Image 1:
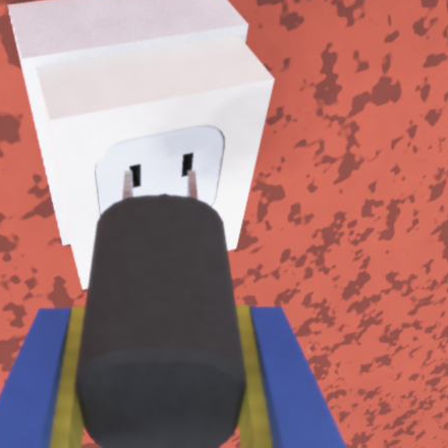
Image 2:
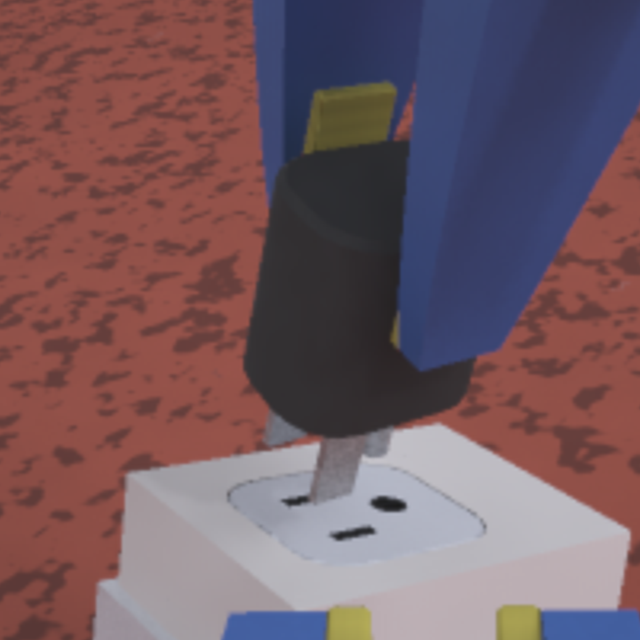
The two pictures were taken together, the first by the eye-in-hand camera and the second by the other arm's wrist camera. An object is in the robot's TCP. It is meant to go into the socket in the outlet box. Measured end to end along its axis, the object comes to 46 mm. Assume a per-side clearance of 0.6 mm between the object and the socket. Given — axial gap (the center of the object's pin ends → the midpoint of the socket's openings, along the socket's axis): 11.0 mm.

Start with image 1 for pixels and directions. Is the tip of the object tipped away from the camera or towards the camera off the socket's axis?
away
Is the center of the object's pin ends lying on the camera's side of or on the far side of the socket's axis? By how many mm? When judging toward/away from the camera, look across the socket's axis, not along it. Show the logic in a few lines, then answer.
Image 1: tip at (160, 200), socket at (161, 185)
Image 2: tip at (337, 459), socket at (357, 510)
Let g be the gap along the axis, d the offset away from image 1's camera, and s the offset to the right in image 1
s ≈ -1.6 mm
In image 1 it looks 2.7 mm out along the axis: 0.76 g + 0.65 d + 0.01 s = 2.7
In image 2 it looks -3.7 mm across the axis (right is positive): 0.57 d - 0.82 s = -3.7
Solving: g = 11.1 mm, d = -8.8 mm
=> 8.8 mm to the camera's side
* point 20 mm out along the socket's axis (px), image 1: (190, 250)
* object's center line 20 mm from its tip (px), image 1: (160, 273)
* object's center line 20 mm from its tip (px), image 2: (362, 349)
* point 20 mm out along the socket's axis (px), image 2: (372, 385)
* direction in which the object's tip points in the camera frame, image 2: [-0.21, 0.81, 0.55]
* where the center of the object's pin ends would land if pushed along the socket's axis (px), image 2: (329, 530)
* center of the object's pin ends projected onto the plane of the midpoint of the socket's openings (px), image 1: (144, 165)
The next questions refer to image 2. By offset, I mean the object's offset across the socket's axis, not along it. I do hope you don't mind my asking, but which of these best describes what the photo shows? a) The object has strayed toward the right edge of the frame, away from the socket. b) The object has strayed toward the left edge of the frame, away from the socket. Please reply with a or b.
b
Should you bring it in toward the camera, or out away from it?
Out away from it
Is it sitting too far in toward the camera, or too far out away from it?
Too far in toward the camera
